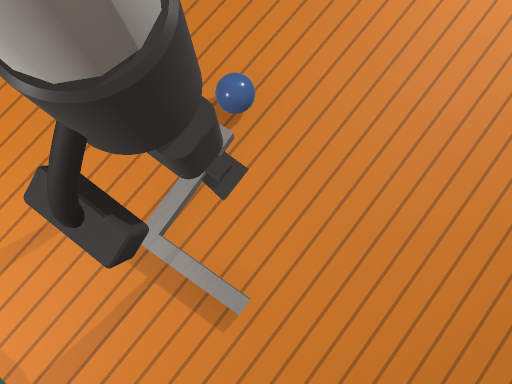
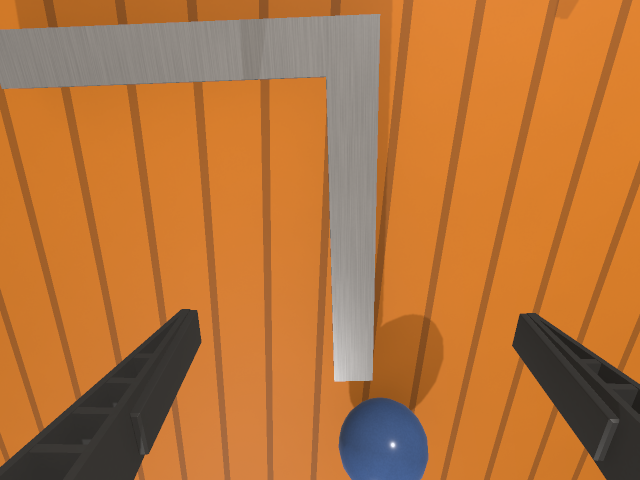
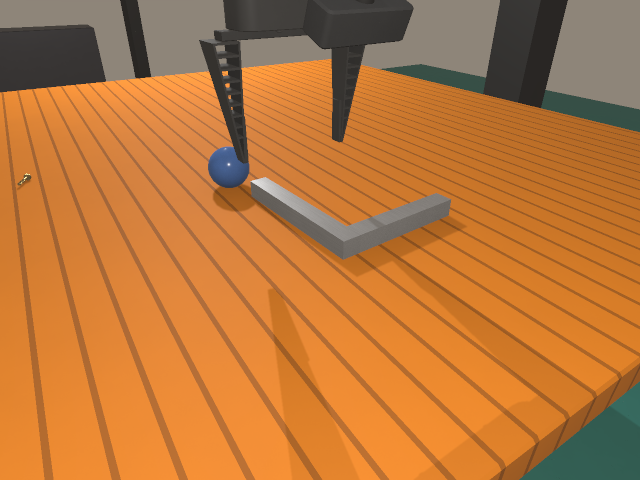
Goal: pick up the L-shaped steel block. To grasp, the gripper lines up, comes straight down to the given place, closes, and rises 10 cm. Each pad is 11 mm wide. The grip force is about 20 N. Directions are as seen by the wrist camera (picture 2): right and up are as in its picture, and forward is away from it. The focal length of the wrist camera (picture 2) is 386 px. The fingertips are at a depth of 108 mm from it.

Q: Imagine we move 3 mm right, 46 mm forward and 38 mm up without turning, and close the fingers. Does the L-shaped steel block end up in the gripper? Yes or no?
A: Yes

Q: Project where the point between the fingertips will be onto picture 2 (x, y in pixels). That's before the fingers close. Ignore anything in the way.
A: (353, 206)

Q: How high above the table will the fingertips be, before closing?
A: 6 mm
